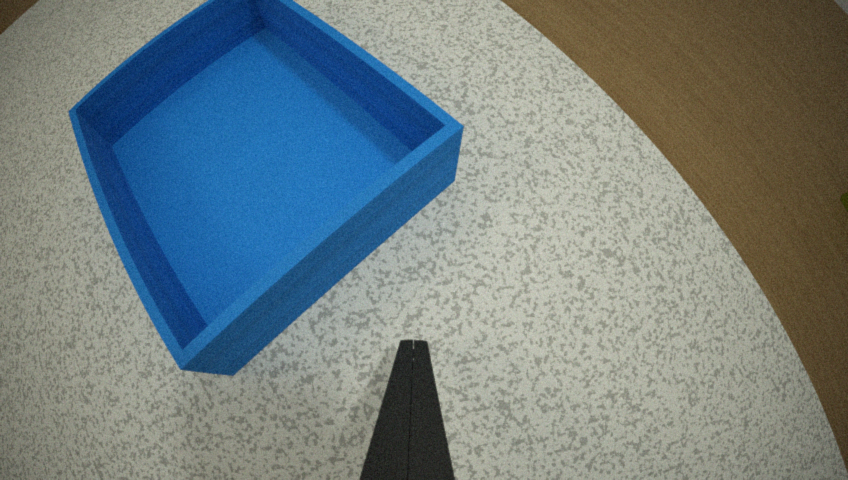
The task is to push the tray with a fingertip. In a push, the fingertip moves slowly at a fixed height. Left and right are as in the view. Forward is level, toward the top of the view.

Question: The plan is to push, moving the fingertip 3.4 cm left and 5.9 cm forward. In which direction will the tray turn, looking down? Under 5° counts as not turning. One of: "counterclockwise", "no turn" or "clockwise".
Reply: counterclockwise
